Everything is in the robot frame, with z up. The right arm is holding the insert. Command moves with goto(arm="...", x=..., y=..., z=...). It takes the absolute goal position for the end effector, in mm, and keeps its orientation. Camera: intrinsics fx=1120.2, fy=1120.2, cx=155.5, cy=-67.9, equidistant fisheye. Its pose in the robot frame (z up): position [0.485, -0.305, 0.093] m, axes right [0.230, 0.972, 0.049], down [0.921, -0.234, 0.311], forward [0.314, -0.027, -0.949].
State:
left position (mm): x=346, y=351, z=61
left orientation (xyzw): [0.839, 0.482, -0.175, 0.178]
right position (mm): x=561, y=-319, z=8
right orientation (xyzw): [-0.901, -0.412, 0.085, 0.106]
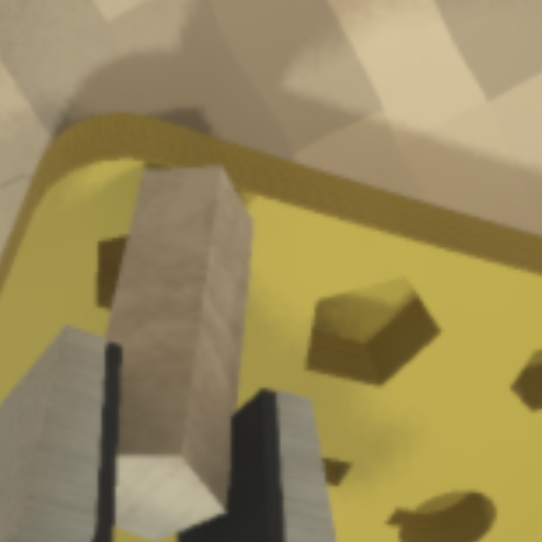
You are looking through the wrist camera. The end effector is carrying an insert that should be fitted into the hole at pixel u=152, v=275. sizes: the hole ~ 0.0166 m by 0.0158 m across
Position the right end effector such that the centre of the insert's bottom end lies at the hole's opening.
goto(arm="right", x=571, y=-326, z=6)
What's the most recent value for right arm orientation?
[-0.901, -0.412, 0.085, 0.106]
